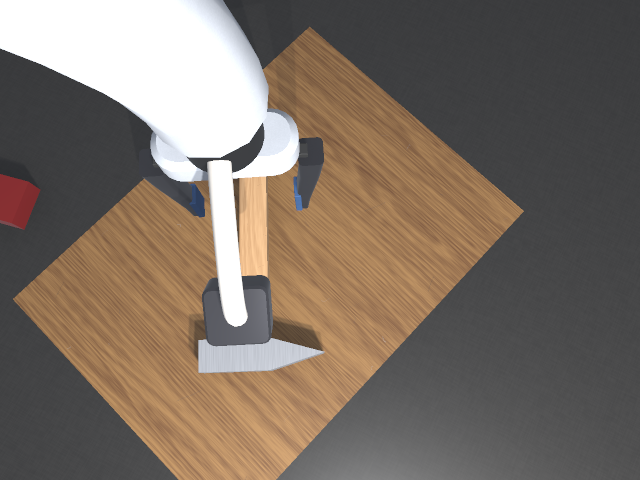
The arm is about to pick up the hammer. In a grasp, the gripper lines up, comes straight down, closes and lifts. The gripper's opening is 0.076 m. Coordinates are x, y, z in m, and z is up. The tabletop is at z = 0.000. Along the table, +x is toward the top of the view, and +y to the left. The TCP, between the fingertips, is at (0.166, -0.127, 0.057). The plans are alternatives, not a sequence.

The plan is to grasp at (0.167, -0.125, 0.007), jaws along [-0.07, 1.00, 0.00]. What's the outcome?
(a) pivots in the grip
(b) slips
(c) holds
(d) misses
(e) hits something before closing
a

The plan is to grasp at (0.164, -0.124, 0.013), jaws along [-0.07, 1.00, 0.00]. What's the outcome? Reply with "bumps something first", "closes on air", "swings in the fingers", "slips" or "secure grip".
swings in the fingers

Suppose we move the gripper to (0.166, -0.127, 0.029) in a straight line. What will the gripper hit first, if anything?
Nothing
